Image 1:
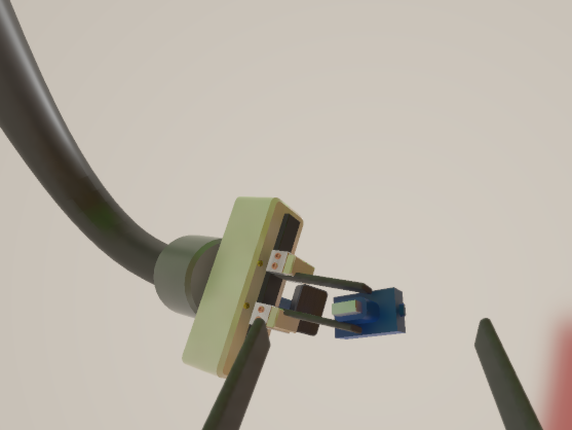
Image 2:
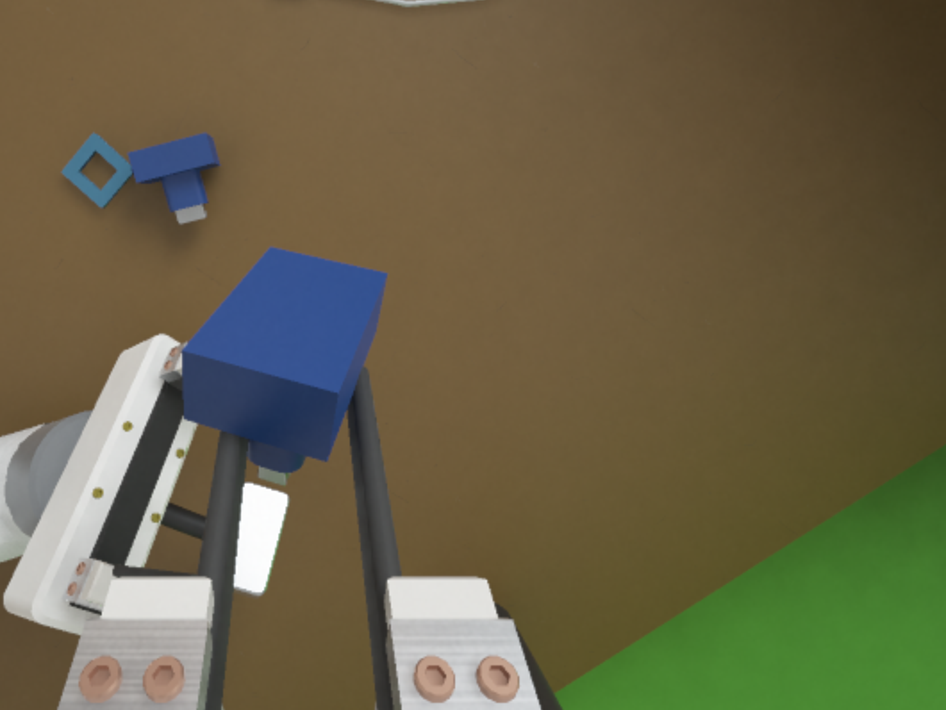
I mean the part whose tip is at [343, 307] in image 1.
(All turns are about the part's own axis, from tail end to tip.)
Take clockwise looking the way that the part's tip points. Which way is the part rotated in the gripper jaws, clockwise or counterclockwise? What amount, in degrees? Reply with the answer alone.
Clockwise, 18°
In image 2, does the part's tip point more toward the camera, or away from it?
Away
